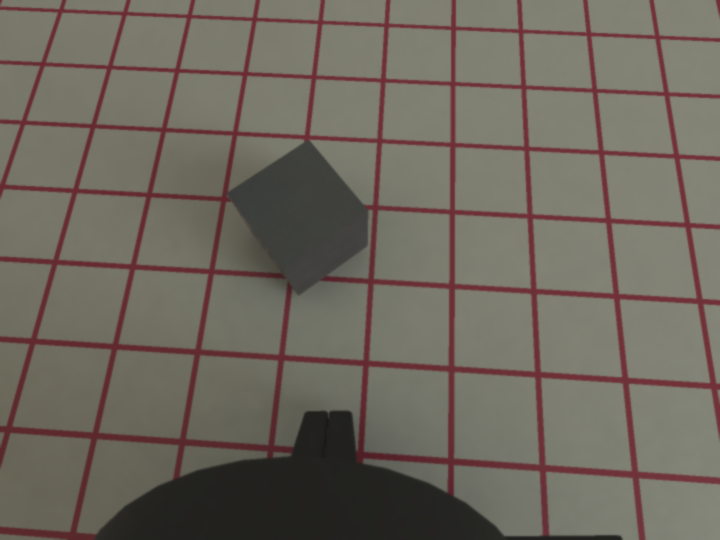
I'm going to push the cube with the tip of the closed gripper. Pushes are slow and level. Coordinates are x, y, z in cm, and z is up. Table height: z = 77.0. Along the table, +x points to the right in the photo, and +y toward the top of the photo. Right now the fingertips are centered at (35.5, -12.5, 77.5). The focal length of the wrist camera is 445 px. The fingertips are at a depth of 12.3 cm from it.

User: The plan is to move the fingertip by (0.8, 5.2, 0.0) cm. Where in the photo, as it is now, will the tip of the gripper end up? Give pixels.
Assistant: (358, 238)

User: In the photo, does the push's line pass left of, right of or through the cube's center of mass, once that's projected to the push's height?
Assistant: Right of it

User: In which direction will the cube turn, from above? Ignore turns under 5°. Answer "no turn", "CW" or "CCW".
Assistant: CCW
